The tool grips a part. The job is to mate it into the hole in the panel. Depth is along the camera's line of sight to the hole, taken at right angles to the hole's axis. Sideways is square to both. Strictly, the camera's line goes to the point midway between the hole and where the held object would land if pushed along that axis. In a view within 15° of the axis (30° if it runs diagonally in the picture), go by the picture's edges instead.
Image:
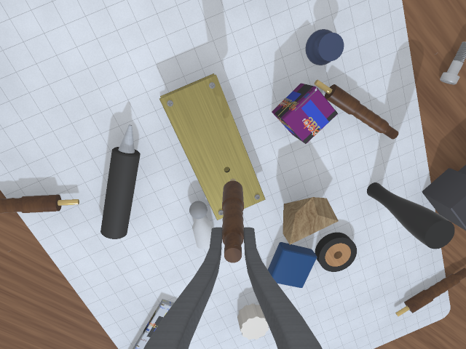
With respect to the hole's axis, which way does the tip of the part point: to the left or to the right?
right

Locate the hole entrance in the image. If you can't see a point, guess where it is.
(227, 169)

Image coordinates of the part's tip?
(232, 181)

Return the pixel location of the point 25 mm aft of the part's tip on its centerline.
(232, 197)

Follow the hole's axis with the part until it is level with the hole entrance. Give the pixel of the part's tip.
(227, 167)

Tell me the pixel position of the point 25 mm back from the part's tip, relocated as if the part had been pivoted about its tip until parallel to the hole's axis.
(239, 196)
